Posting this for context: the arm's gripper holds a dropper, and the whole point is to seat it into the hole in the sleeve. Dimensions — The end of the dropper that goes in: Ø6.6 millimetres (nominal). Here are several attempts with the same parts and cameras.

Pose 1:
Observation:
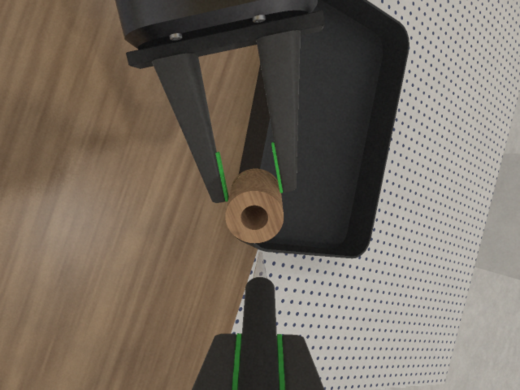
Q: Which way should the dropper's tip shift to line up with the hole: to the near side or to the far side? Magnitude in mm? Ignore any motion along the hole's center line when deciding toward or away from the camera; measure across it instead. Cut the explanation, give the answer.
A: near side, 8.5 mm

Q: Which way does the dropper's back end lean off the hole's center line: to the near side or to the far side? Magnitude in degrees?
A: 0°

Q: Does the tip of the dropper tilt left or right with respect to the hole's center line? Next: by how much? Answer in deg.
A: 0°

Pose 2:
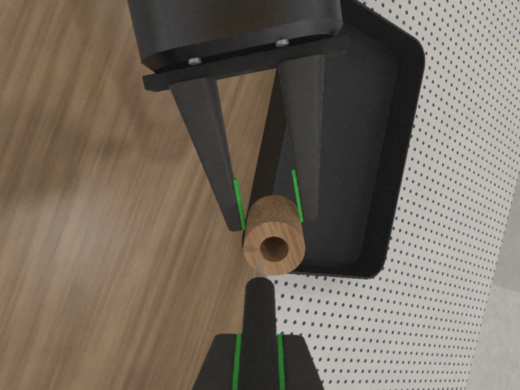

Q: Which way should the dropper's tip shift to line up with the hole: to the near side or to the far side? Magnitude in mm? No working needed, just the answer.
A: near side, 0.4 mm

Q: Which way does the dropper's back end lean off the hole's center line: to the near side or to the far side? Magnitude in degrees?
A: far side, 1°

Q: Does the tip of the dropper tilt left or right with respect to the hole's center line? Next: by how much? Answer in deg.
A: left, 1°

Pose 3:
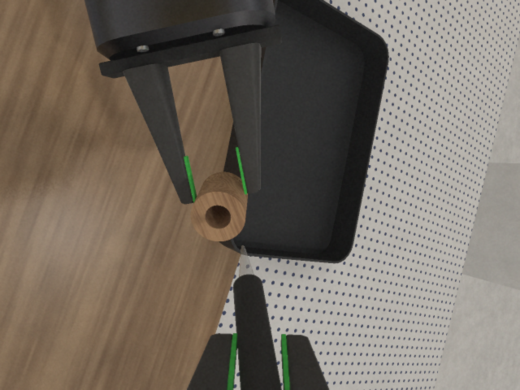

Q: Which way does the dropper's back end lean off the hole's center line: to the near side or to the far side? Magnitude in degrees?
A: far side, 4°

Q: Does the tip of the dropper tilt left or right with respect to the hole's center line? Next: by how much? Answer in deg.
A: left, 8°

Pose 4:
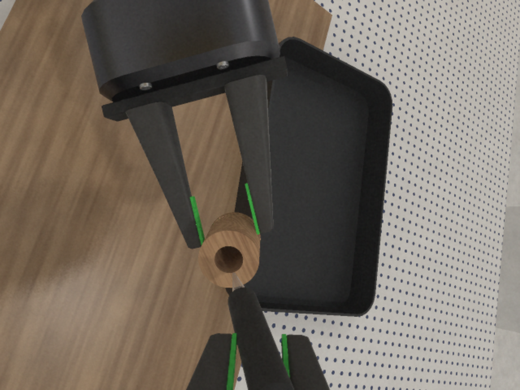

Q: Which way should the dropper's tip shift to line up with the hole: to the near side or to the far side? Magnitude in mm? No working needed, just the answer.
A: near side, 4.6 mm

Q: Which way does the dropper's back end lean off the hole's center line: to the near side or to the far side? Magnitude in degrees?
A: near side, 4°

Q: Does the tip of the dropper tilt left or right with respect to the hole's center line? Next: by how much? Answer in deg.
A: left, 12°

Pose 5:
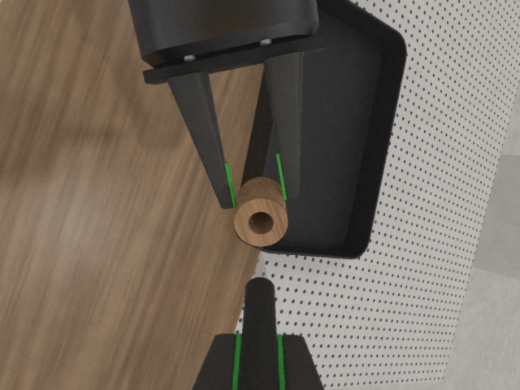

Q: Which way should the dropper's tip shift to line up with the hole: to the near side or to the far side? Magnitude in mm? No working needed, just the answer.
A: 0.0 mm

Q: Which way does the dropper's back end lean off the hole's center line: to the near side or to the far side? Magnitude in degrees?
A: 0°

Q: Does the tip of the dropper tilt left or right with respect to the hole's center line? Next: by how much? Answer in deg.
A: 0°

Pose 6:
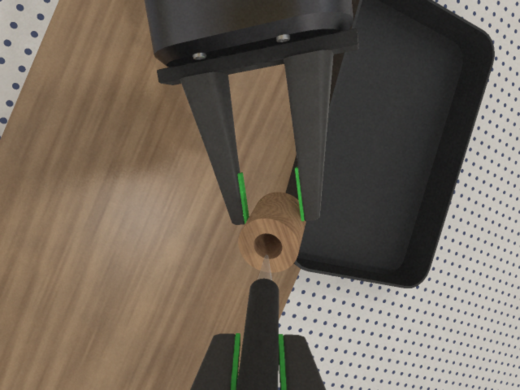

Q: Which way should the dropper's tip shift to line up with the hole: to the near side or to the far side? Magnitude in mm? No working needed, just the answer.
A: near side, 3.1 mm

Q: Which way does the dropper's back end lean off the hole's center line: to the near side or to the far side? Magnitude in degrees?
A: near side, 4°

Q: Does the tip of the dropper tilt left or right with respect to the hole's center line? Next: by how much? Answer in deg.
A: left, 9°

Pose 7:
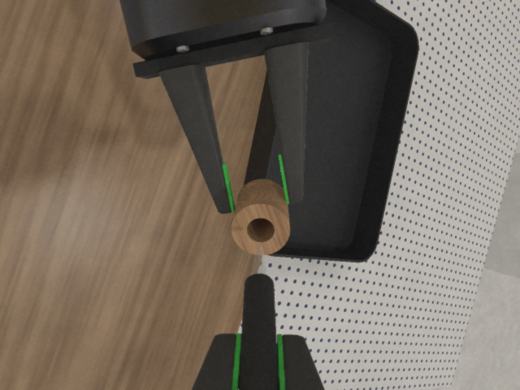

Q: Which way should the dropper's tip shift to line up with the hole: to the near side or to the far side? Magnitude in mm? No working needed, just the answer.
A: 0.0 mm

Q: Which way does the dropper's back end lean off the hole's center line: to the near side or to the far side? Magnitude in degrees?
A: far side, 4°

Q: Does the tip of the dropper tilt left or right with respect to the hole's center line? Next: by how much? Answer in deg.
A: left, 2°

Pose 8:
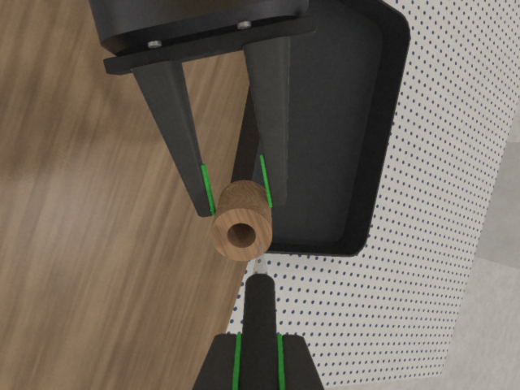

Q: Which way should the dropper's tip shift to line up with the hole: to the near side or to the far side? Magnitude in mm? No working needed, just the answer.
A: near side, 0.7 mm

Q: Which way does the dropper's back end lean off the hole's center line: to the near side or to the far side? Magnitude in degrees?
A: far side, 3°

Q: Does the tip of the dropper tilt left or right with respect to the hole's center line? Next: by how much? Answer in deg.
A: 0°
